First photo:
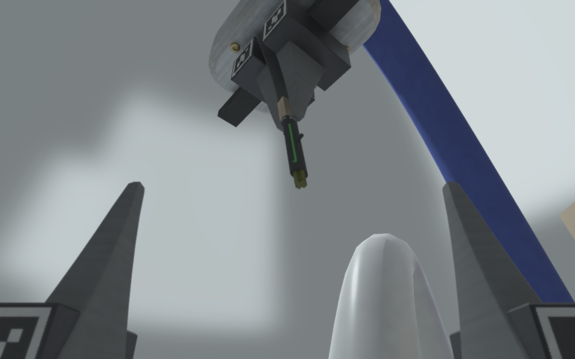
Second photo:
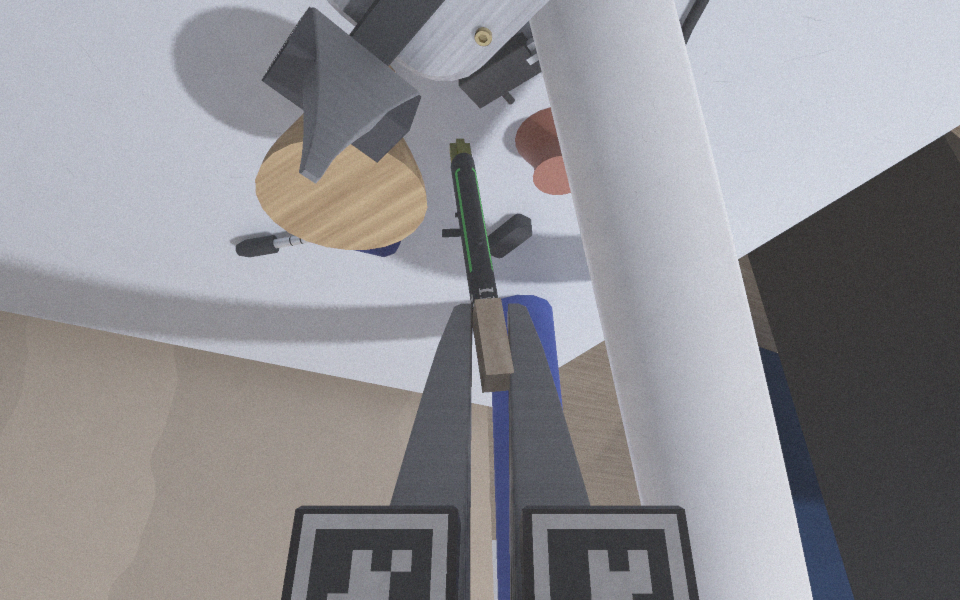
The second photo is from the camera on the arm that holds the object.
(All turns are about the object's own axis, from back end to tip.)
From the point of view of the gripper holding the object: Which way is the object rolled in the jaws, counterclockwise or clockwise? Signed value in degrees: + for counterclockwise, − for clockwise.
-6.1
